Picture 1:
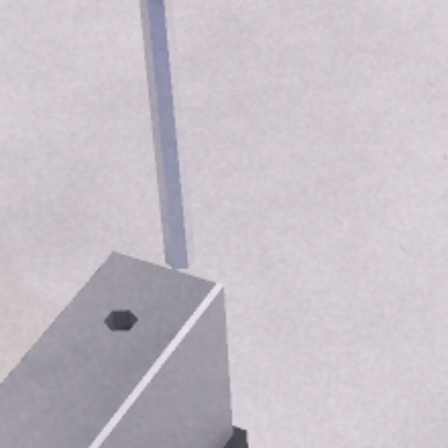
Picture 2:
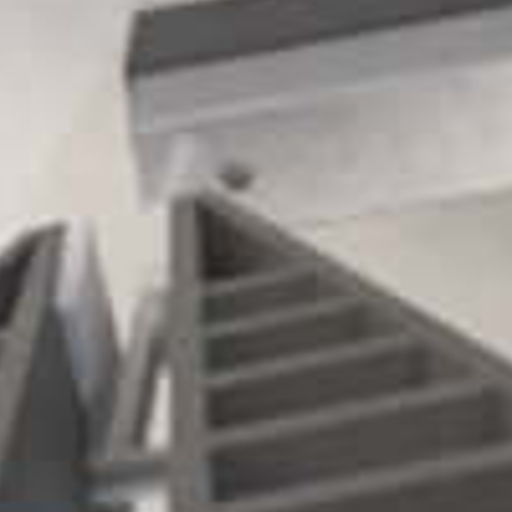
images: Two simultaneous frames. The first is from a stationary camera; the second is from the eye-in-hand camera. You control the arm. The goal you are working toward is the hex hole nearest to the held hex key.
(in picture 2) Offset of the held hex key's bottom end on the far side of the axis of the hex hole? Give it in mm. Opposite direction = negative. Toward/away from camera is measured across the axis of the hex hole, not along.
-4.8
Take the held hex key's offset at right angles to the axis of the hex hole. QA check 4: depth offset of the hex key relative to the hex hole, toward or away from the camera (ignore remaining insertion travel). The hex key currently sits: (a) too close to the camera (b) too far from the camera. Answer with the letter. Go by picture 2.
a
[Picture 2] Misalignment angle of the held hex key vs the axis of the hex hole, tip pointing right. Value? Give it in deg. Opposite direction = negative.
+4
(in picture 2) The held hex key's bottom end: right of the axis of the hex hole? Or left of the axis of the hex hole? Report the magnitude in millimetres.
Left, 4.9 mm
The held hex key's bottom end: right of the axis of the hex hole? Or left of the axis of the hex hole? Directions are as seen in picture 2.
Left
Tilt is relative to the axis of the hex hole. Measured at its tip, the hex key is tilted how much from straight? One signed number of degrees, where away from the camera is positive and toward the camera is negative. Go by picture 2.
-4°
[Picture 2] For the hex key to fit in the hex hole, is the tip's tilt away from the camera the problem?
No
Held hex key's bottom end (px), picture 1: [180, 262]
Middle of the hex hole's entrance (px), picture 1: [120, 320]
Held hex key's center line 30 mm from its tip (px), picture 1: [156, 5]
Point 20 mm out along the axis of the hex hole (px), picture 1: [104, 171]
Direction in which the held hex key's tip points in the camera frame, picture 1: [0.11, 0.81, 0.57]
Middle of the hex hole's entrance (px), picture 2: [237, 175]
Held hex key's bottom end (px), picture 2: [187, 148]
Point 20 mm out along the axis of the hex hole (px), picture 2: [241, 235]
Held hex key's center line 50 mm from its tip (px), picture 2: [140, 375]
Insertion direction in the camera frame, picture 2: [0.03, -0.20, 0.98]
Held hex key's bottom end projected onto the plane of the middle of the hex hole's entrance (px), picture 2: [188, 131]
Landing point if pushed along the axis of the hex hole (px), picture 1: [184, 312]
